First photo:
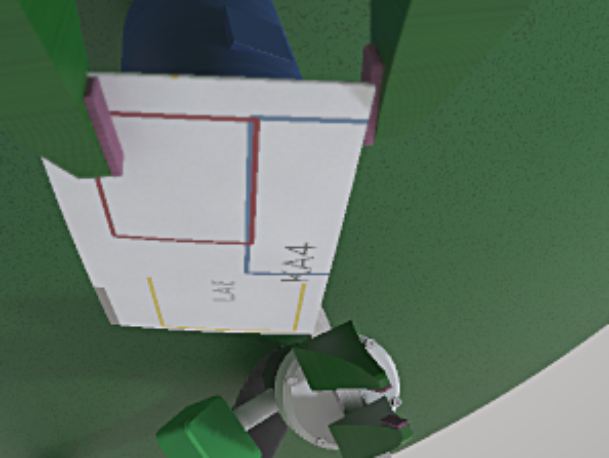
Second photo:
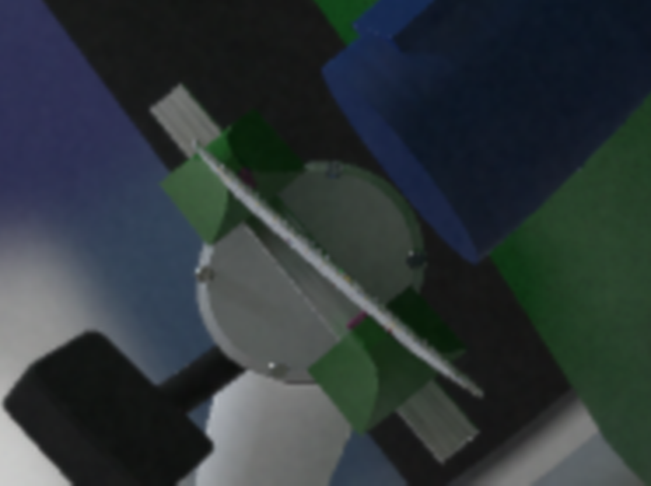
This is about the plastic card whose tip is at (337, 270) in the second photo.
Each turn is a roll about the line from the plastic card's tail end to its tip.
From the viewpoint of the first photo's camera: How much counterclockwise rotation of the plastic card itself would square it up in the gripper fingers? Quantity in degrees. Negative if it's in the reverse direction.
7
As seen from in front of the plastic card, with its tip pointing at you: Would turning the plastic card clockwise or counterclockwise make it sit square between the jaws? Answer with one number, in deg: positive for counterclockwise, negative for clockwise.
-7
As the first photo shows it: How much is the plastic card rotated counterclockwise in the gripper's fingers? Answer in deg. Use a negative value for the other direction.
-7
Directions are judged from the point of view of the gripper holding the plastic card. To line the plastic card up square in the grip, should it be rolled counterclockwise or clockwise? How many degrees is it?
Counterclockwise, 7°
